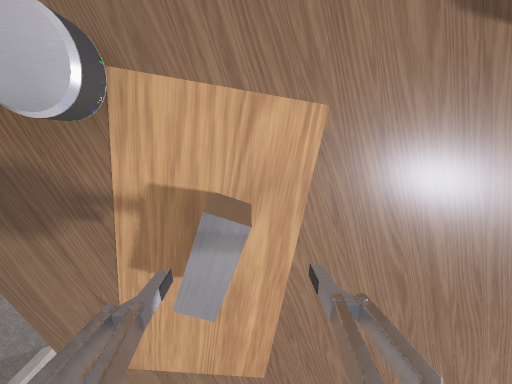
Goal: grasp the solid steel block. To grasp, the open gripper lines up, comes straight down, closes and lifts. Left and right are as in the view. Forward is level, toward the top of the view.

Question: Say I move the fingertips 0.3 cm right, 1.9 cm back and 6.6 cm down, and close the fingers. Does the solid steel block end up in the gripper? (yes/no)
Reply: no

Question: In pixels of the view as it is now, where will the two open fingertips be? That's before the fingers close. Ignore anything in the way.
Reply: (201, 247) and (293, 244)

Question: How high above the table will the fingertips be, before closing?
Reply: 1.3 cm

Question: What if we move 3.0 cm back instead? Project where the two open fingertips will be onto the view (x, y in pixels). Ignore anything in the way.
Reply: (176, 306) and (306, 300)
